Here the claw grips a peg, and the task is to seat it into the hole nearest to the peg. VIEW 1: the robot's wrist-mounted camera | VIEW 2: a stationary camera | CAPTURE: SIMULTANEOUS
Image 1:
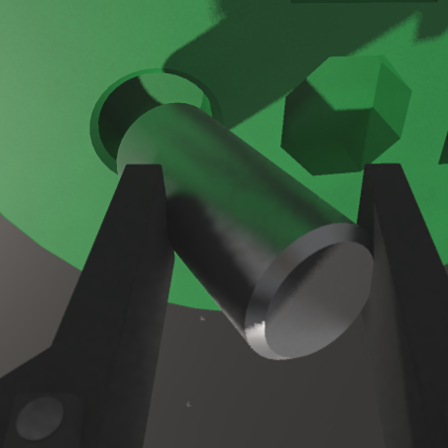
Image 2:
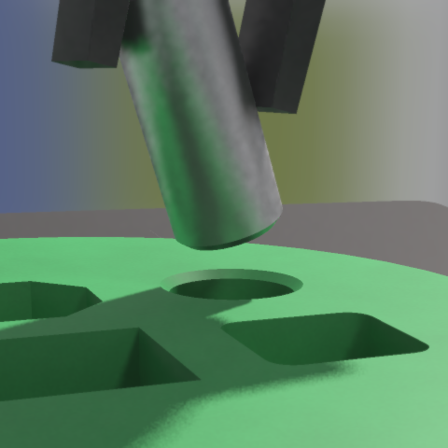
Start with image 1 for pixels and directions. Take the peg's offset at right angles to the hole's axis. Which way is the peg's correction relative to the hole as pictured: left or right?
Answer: Left

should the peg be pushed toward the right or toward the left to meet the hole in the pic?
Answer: toward the left

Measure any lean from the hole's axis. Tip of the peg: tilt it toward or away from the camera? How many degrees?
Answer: Toward, 3°

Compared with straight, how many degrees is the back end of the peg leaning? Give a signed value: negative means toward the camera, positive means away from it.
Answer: -3°

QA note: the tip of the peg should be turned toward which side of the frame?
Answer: Right

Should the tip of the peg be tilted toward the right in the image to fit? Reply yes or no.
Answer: yes

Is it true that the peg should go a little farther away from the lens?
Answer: Yes

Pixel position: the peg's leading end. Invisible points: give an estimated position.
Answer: (167, 152)

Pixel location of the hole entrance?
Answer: (158, 130)

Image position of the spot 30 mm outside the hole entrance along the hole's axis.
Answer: (172, 201)

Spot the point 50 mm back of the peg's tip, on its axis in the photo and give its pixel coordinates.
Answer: (293, 273)

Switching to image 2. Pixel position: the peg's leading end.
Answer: (230, 229)

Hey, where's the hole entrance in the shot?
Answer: (231, 283)

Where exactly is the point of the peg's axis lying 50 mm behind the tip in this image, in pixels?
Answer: (168, 11)

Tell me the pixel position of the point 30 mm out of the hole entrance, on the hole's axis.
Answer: (232, 151)

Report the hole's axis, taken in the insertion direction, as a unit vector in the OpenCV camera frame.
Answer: [-0.01, 0.97, 0.26]

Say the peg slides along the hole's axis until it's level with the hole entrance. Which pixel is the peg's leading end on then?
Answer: (230, 284)

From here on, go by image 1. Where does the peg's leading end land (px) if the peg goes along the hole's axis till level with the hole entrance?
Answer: (161, 125)
